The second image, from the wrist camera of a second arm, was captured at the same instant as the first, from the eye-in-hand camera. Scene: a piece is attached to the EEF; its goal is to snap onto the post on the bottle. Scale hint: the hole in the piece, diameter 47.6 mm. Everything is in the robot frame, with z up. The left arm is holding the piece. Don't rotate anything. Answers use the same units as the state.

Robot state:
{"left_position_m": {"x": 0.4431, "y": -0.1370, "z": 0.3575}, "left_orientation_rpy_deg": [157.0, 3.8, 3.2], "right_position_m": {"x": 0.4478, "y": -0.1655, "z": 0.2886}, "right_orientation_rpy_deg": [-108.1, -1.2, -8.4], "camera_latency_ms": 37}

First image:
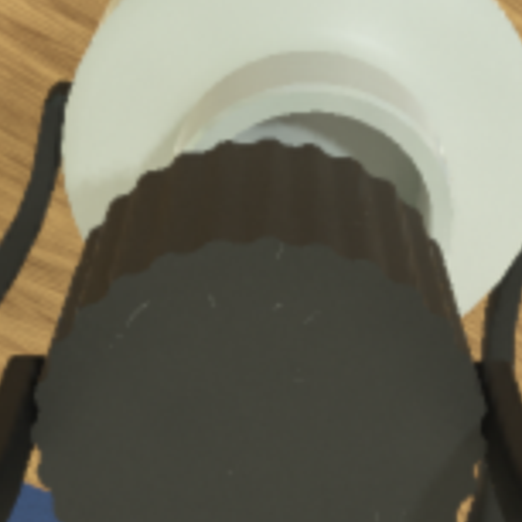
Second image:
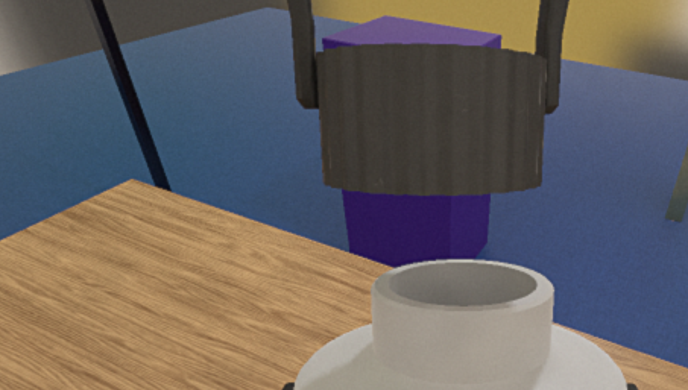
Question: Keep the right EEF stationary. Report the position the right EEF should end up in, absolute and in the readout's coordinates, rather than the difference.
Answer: {"x": 0.4478, "y": -0.1655, "z": 0.2886}
